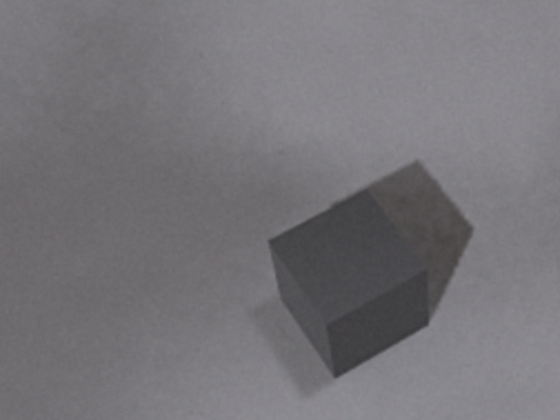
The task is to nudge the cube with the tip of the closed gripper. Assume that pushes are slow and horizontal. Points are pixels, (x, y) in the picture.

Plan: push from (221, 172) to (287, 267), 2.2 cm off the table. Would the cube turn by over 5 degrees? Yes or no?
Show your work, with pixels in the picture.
In the picture, it goes mostly down.
The center of mass is at (350, 284). Projected to the push's height, it's at (349, 270).
The push's line passes left of the center of mass.
Pushing down, left of the center of mass, turns it counterclockwise.
Answer: Yes
